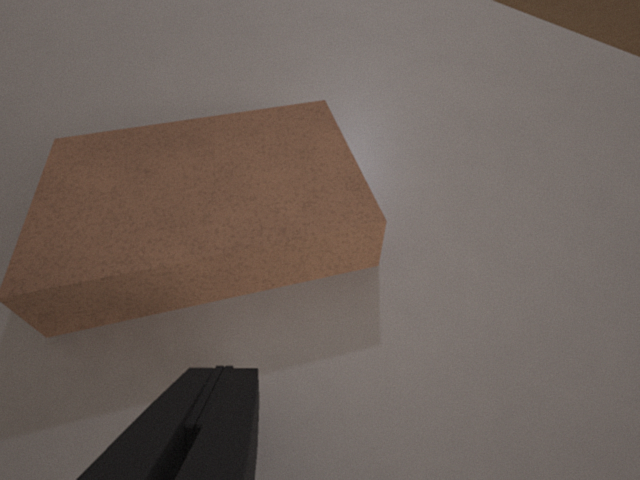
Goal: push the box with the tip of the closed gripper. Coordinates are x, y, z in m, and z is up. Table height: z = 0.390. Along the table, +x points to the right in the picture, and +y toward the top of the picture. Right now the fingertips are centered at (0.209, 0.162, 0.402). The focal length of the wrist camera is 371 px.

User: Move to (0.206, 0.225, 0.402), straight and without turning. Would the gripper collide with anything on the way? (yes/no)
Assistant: yes

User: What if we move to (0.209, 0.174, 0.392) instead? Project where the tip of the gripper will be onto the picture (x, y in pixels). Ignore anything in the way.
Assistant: (239, 352)

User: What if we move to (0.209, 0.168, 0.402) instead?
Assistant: (229, 360)

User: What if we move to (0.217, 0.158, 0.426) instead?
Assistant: (235, 358)

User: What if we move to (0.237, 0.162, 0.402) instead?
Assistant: (328, 380)

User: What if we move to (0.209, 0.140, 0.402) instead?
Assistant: (210, 479)

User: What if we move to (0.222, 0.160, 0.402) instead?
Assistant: (274, 387)
